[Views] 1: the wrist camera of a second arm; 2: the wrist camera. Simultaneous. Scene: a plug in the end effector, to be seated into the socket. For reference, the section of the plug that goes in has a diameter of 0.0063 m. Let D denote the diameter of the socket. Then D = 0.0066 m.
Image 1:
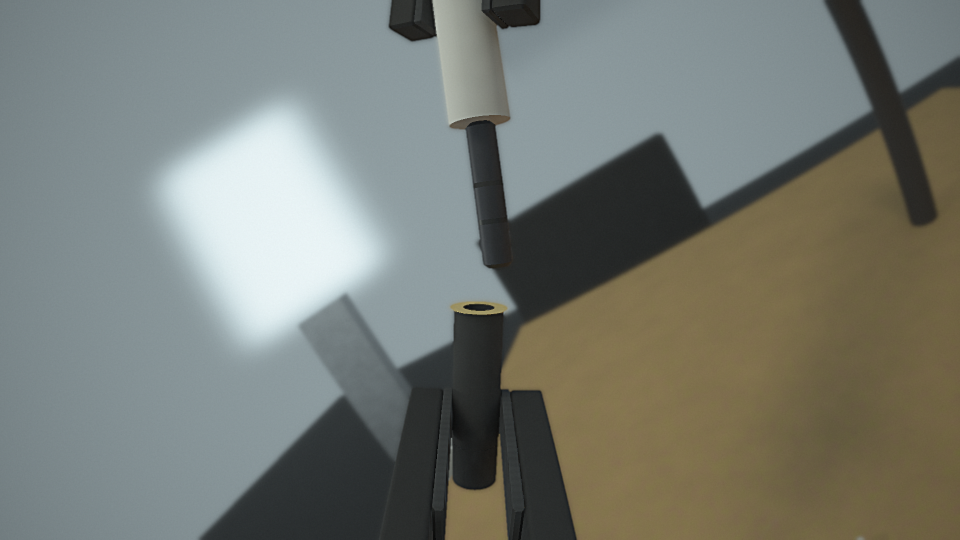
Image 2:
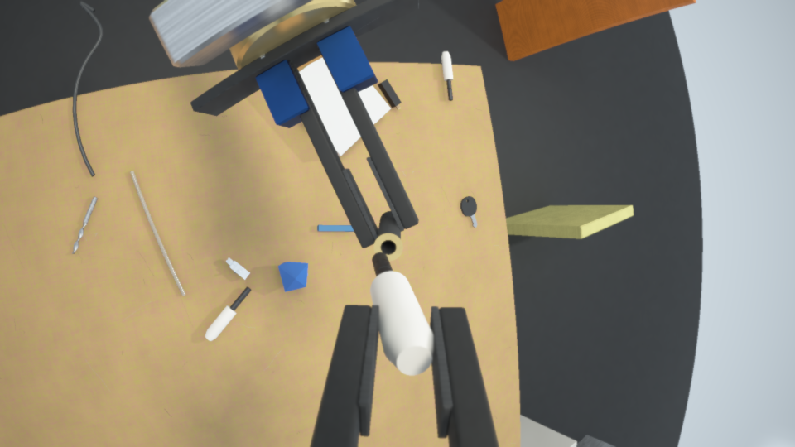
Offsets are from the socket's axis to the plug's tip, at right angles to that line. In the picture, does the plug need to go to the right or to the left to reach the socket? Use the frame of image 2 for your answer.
It needs to go to the right.

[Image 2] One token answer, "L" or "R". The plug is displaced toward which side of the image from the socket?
L

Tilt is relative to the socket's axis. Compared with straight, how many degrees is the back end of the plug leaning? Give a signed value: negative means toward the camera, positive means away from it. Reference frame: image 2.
-2°

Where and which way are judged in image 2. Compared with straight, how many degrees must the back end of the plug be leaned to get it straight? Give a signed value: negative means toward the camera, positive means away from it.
+2°

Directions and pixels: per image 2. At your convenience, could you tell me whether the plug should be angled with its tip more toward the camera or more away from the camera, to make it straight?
Toward

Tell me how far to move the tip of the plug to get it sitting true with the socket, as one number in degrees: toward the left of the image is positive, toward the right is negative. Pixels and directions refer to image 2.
-9°

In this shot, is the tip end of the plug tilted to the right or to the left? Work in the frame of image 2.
It's tilted to the left.

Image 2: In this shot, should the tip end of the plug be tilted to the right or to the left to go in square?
It should be tilted to the right.

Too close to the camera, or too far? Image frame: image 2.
Too far.
